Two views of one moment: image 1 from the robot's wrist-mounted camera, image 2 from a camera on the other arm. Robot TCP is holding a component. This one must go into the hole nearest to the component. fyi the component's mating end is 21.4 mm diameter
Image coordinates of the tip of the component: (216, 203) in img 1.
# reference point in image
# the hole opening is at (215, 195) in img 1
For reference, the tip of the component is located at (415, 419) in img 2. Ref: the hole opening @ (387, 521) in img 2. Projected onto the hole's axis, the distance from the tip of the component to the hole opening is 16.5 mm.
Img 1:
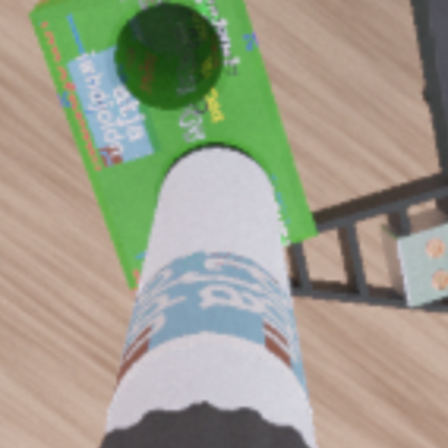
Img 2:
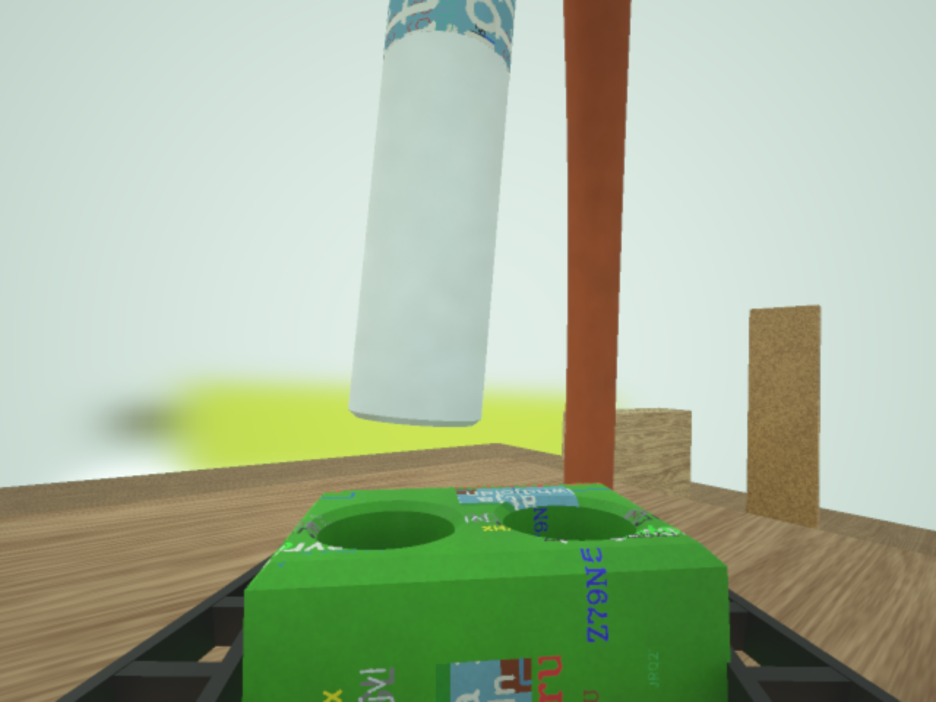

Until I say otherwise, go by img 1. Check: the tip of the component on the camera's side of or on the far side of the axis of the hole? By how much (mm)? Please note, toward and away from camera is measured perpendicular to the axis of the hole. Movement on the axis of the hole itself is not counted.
5 mm to the camera's side
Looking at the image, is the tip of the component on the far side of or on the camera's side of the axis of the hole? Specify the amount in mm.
5 mm to the camera's side
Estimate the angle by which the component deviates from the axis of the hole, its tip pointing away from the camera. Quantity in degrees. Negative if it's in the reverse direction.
4.9
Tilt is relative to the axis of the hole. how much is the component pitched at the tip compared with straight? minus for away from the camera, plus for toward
-4.9°
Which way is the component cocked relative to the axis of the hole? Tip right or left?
Right
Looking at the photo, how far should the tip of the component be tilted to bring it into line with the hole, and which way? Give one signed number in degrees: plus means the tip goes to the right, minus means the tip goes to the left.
-1.7°
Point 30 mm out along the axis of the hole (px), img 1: (219, 256)
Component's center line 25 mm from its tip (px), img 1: (215, 246)
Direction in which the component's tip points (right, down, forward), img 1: [0.03, -0.17, 0.99]
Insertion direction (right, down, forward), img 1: [-0.01, -0.25, 0.97]
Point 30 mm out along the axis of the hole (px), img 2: (388, 336)
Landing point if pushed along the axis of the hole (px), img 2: (415, 522)
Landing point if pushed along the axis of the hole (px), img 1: (214, 174)
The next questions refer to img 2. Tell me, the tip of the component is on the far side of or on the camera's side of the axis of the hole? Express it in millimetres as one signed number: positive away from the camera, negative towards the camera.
-1
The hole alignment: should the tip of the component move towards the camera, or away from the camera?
Away
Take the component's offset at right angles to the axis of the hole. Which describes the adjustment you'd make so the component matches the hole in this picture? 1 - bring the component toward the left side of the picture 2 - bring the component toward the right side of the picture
1
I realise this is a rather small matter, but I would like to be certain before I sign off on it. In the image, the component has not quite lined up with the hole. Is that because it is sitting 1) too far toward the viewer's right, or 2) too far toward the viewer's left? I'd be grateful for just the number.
1
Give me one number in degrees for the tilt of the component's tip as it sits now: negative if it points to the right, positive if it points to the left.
+5.1°
